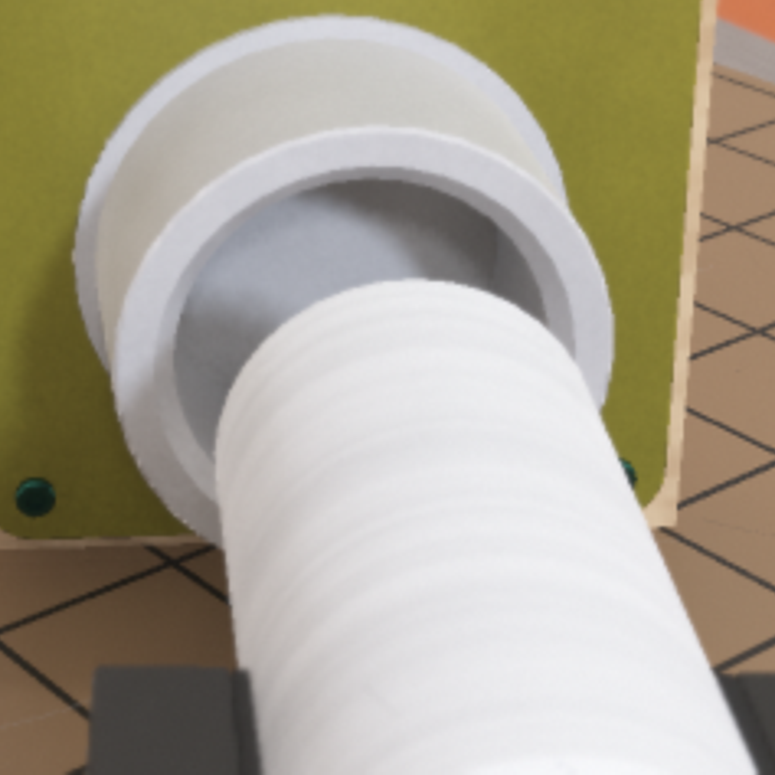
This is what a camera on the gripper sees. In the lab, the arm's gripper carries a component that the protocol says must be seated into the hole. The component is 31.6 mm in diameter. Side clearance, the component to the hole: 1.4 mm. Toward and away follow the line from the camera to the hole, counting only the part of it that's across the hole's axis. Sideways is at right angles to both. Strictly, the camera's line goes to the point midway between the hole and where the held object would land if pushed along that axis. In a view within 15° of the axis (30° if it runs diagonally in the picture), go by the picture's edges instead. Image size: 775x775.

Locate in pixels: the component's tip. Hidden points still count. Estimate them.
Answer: [402, 443]

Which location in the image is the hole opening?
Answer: [365, 363]

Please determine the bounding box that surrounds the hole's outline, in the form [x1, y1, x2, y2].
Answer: [177, 188, 552, 530]

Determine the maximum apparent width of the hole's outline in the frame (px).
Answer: 381 px

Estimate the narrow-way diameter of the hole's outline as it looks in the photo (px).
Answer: 338 px

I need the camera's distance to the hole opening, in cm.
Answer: 22.8 cm

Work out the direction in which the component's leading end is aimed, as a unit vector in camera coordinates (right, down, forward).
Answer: [0.00, -0.31, 0.95]

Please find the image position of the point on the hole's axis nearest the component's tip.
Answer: [401, 459]

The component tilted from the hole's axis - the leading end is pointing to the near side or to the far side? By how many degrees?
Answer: far side, 1.2°

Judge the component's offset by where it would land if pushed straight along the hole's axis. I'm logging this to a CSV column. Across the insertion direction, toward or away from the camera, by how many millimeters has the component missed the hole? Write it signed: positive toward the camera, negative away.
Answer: 1.4

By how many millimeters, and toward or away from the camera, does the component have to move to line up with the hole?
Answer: 1.4 mm away from the camera.

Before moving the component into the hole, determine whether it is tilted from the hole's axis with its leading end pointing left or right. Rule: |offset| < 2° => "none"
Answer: right

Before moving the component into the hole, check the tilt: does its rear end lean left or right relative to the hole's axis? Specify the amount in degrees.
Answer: left, 3.0°
